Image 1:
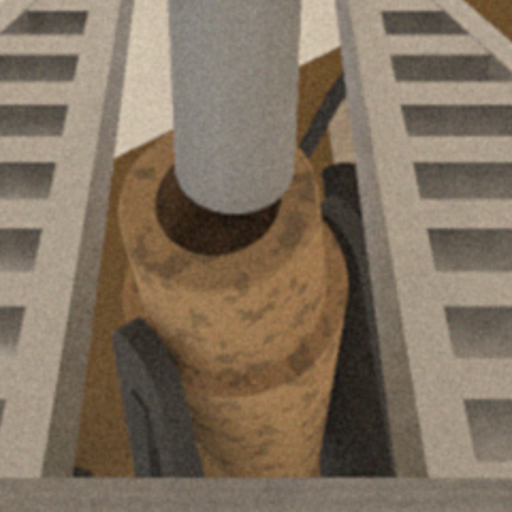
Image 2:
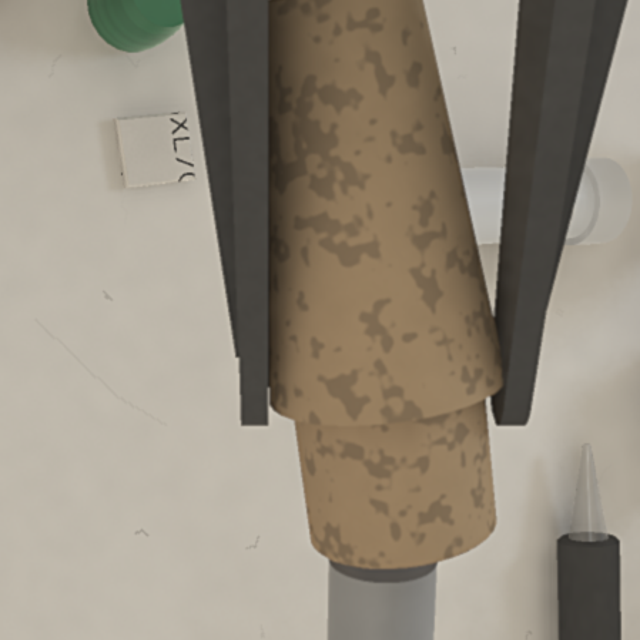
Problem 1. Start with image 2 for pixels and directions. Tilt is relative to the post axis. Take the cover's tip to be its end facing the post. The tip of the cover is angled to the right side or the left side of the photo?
It is angled to the right side.

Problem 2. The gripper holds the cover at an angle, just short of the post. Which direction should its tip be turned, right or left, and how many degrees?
Left, 8 degrees

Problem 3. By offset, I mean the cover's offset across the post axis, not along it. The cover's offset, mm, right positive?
2 mm
